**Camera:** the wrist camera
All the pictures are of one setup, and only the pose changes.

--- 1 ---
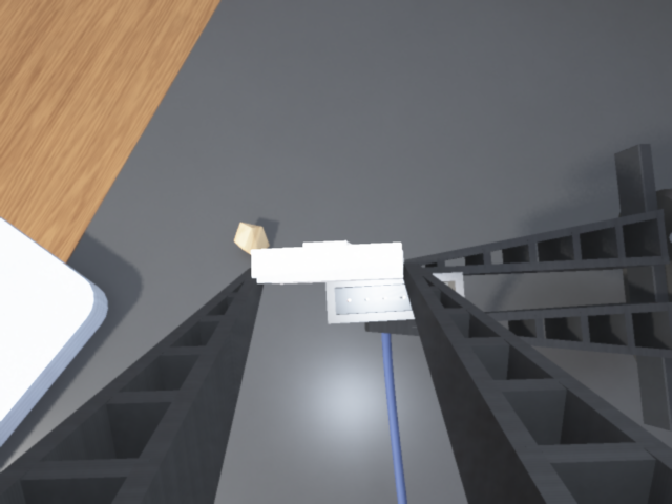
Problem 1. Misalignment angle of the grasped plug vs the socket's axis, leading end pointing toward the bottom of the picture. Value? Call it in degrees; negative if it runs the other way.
-1.1

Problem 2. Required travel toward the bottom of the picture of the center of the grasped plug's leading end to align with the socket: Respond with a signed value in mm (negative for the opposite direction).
+9.2

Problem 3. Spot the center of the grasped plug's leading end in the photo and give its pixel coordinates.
(341, 268)

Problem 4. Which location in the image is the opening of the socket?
(395, 297)

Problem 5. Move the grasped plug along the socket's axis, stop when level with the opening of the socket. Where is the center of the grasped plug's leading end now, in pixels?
(341, 269)

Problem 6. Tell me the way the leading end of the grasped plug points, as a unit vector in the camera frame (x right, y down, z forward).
[0.17, 0.08, 0.98]

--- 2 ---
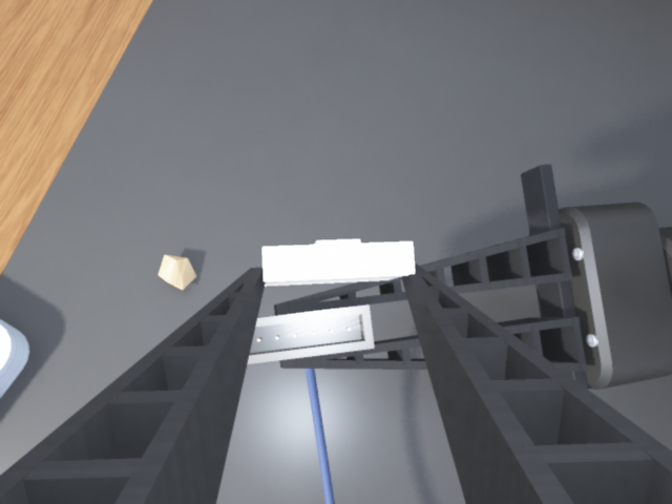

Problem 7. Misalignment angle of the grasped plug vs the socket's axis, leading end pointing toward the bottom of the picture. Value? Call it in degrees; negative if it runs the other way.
+0.7

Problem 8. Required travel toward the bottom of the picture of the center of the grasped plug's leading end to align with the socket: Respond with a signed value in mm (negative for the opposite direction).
+20.7

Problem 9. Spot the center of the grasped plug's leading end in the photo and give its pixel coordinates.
(326, 269)

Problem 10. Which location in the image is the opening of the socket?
(304, 334)

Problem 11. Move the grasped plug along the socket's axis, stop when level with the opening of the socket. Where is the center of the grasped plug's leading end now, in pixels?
(325, 271)

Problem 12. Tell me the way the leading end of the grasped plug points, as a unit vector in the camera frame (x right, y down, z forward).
[-0.15, 0.12, 0.98]

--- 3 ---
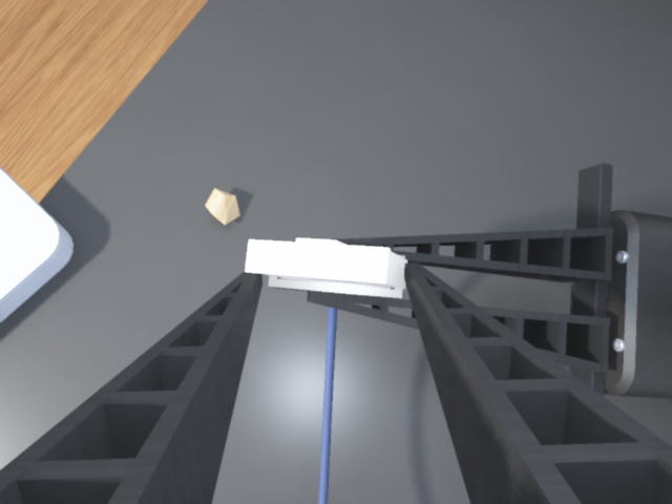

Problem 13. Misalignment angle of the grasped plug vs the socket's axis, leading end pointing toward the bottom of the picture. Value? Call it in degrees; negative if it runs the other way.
+2.3

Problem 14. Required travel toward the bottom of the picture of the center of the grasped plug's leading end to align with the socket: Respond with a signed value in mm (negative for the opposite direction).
-0.4

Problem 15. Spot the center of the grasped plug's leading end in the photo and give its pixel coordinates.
(345, 270)

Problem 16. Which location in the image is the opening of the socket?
(337, 270)

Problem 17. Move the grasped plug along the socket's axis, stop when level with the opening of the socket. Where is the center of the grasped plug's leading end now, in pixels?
(344, 272)

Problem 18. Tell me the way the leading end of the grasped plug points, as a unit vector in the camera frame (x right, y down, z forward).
[0.34, 0.13, 0.93]

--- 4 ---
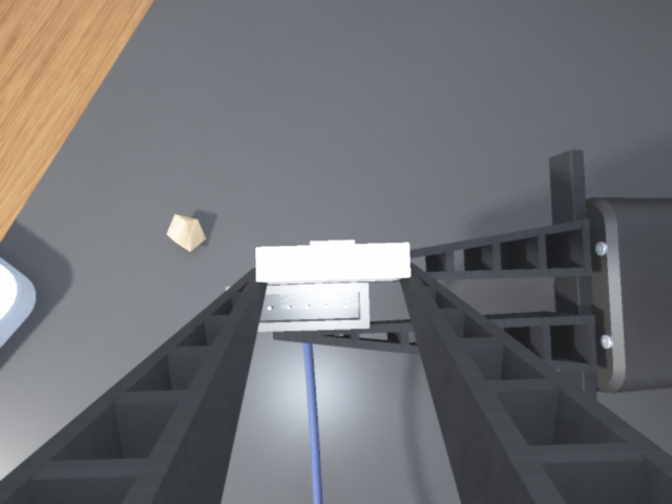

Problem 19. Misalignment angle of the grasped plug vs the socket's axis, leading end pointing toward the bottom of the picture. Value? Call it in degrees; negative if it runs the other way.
+2.4

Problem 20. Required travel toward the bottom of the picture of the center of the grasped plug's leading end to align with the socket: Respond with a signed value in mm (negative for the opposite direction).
+12.2

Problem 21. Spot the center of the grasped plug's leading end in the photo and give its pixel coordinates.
(333, 268)

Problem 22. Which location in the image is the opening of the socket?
(297, 307)

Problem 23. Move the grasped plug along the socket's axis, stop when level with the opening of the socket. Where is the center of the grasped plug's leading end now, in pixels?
(333, 268)

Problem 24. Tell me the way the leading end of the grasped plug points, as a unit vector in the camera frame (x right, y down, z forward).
[0.00, 0.10, 1.00]

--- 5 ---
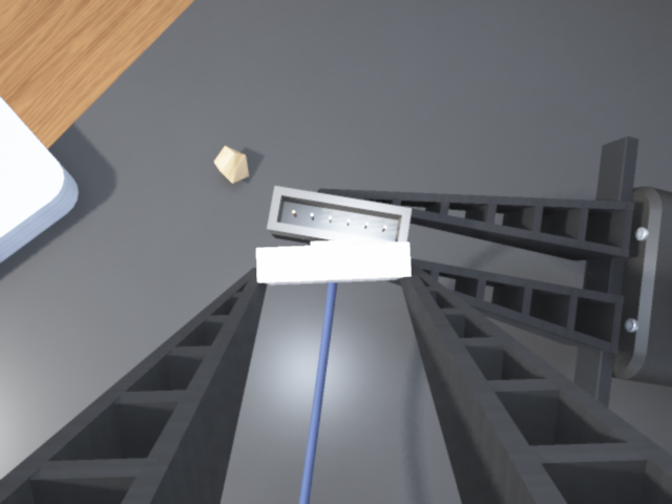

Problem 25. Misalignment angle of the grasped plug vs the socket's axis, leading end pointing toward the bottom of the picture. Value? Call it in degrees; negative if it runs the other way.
+0.1

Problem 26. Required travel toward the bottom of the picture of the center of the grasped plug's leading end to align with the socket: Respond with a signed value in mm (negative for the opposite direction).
-16.3

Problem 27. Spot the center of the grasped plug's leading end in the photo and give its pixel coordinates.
(332, 268)

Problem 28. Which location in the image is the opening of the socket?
(339, 218)

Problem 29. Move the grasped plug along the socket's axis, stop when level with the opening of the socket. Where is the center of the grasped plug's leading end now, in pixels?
(332, 269)

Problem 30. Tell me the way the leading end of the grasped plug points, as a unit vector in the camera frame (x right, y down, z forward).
[-0.02, 0.10, 0.99]

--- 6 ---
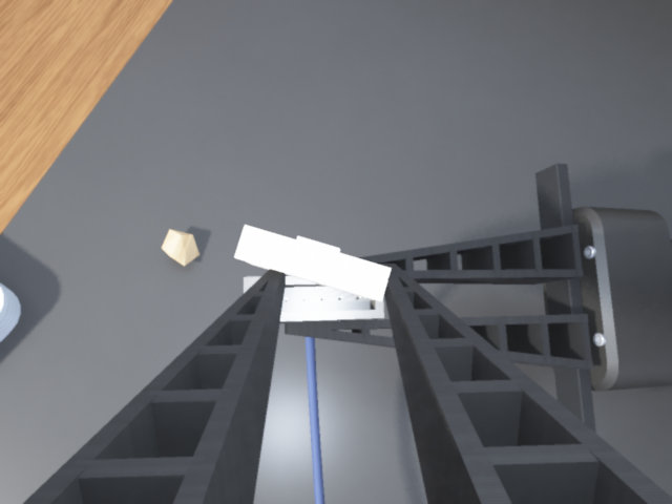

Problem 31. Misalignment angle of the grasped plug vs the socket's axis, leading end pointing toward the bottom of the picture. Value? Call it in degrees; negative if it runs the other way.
-3.7

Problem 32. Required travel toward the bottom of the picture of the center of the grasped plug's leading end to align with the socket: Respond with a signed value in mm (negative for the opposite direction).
+8.5

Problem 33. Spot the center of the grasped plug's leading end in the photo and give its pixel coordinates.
(316, 269)

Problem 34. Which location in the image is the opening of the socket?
(314, 297)

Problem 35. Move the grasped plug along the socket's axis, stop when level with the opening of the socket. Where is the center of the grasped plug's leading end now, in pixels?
(315, 271)

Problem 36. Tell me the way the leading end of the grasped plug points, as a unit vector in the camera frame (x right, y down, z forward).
[0.00, 0.10, 1.00]

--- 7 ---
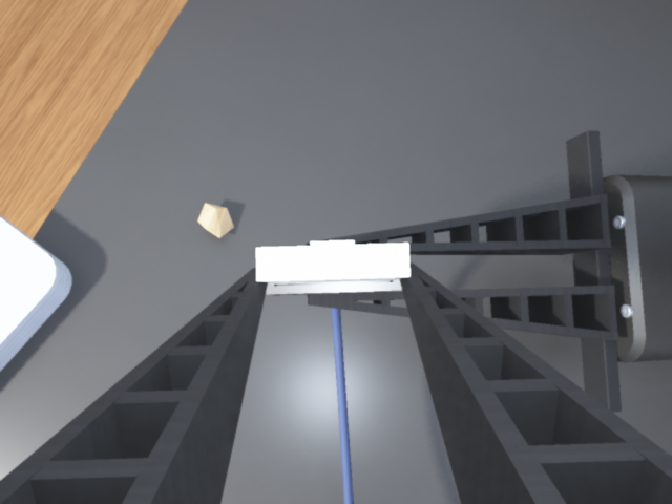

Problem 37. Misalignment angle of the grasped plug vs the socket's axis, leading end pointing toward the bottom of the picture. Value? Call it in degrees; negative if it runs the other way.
0.0

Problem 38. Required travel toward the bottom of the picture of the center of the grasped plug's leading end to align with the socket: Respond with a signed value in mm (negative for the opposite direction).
0.0

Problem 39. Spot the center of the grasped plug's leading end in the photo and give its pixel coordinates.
(333, 268)

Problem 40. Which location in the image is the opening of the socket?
(333, 270)

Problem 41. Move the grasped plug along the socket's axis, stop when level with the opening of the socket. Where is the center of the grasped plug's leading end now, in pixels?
(333, 270)

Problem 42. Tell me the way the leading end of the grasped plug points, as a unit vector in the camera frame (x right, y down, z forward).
[0.00, 0.10, 1.00]

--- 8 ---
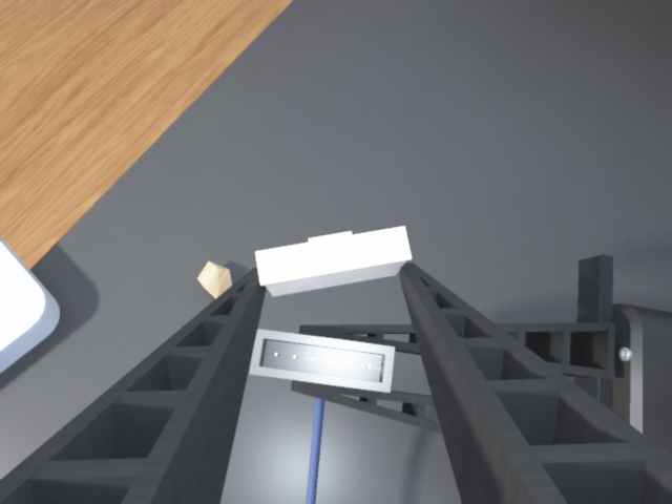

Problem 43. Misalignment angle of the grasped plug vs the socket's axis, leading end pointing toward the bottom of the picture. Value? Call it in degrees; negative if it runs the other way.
0.0

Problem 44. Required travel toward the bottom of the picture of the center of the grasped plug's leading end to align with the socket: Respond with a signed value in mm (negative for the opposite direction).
+26.9

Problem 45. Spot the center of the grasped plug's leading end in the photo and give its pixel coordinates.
(332, 272)

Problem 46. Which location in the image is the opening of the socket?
(322, 360)

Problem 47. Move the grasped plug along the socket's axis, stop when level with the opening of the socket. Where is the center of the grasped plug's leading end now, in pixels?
(332, 277)

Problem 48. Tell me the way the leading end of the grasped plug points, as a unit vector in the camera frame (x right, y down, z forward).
[-0.02, 0.22, 0.98]
